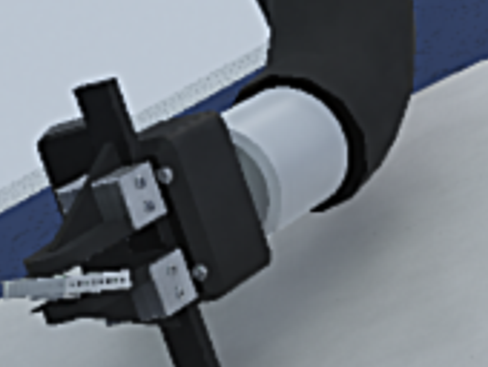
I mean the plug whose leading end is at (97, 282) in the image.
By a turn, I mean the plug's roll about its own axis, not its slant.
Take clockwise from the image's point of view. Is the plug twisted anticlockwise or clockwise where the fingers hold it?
Clockwise
